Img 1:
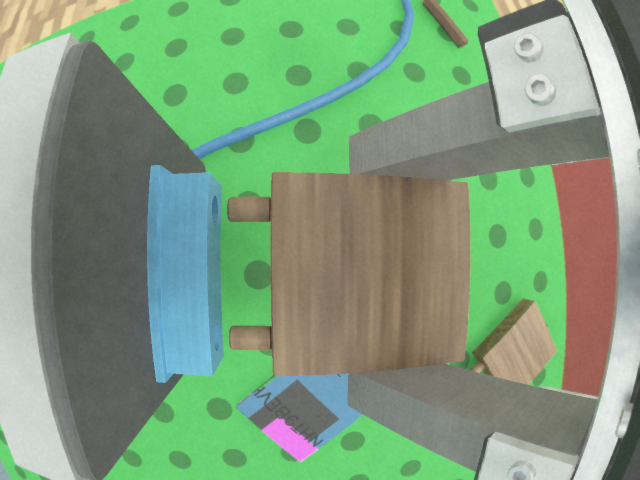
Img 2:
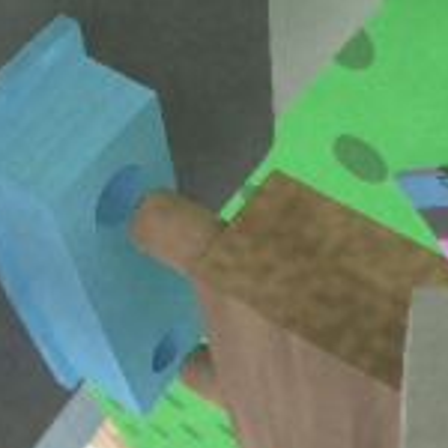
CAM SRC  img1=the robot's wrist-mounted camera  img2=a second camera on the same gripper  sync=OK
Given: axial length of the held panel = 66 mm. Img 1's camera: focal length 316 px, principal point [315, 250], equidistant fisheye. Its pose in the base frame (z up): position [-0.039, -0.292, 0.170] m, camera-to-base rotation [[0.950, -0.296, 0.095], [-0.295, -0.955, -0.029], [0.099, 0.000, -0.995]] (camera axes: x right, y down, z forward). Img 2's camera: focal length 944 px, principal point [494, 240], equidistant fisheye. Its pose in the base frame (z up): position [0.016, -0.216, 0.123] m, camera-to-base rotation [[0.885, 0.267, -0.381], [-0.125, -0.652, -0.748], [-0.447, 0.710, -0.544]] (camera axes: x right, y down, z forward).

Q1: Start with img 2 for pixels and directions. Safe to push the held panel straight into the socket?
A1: Yes. It's lined up and straight, so guide it straight in.
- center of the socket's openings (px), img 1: [214, 274]
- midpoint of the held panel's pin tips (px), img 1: [228, 274]
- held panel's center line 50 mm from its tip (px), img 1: [412, 272]
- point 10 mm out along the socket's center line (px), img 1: [252, 274]
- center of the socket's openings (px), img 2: [146, 282]
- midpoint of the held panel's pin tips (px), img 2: [171, 297]
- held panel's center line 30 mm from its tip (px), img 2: [395, 427]
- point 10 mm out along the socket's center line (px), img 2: [214, 323]
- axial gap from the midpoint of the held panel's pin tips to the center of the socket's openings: 3.7 mm
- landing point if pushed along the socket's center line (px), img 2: [146, 282]
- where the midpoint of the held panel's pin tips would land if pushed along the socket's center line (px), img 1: [214, 274]
